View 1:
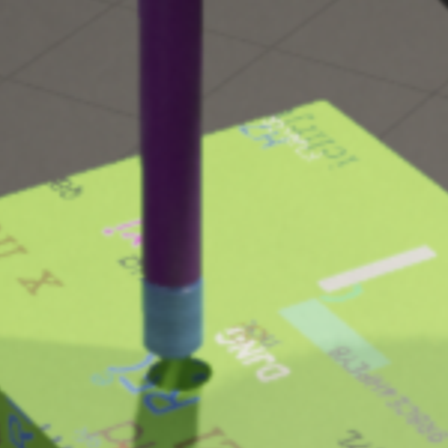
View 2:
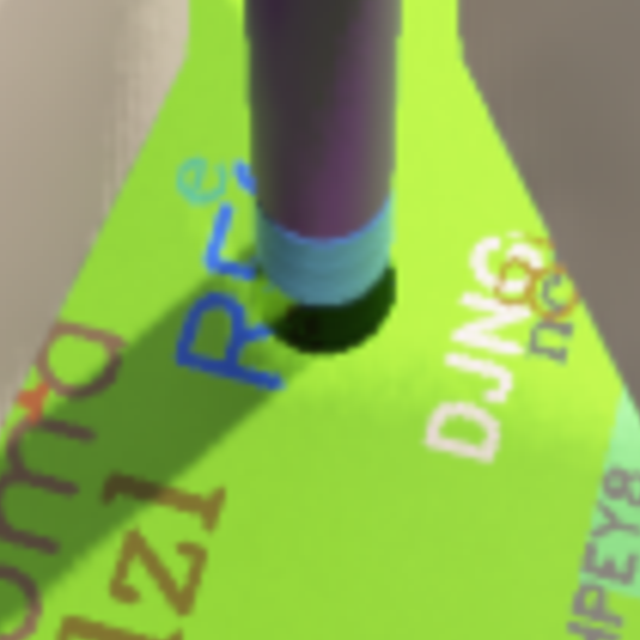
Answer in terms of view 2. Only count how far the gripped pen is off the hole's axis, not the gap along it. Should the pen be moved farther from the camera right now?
No

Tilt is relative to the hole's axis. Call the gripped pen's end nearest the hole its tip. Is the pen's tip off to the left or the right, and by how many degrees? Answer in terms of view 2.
The left, 2°

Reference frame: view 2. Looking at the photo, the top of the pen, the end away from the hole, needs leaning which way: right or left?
left
